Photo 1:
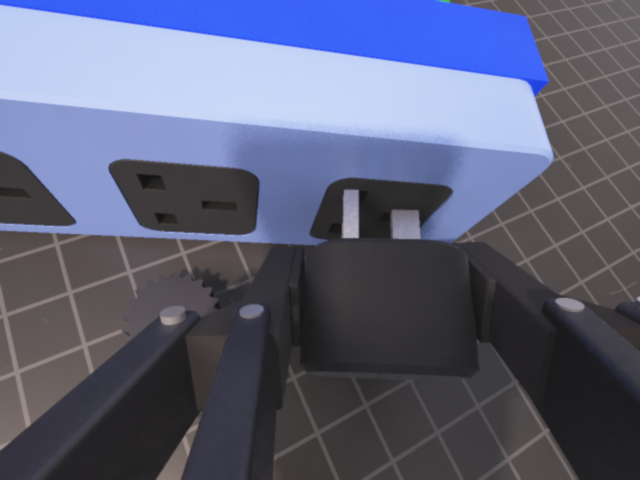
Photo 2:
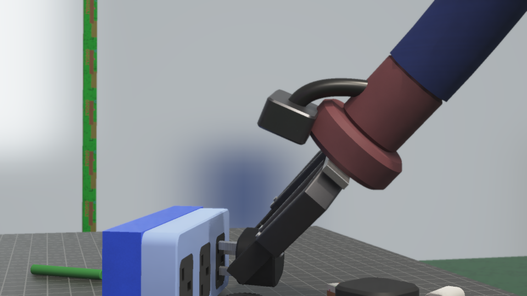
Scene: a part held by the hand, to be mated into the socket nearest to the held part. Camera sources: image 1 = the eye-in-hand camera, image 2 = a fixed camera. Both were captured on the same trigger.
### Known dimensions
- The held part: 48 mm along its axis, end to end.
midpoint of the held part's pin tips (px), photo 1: (379, 211)
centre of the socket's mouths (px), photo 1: (374, 216)
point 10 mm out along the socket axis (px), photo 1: (376, 244)
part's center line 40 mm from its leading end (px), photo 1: (382, 343)
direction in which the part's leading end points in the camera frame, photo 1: [0.04, -0.93, 0.37]
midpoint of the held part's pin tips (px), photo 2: (221, 253)
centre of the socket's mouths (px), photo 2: (220, 260)
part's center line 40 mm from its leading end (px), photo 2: (269, 257)
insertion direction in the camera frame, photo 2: [-0.99, -0.01, 0.15]
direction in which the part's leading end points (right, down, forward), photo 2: [-0.98, -0.05, 0.21]
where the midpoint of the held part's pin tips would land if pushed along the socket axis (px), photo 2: (220, 253)
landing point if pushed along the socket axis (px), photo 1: (379, 207)

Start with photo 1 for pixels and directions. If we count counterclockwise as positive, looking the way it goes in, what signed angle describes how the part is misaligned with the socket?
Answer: 13°

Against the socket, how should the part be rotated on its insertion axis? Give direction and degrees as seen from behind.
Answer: Clockwise 13°

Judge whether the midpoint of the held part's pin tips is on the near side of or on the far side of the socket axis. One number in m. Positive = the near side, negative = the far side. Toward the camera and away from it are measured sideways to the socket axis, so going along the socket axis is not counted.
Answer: 0.0056

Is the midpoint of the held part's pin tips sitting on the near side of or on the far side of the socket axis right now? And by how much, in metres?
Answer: near side, 0.0056 m

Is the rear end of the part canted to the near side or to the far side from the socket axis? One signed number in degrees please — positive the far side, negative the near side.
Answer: 1

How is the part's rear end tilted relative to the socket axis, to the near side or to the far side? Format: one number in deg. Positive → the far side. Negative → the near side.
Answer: 1

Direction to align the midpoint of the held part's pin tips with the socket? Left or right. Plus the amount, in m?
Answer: left, 0.0020 m
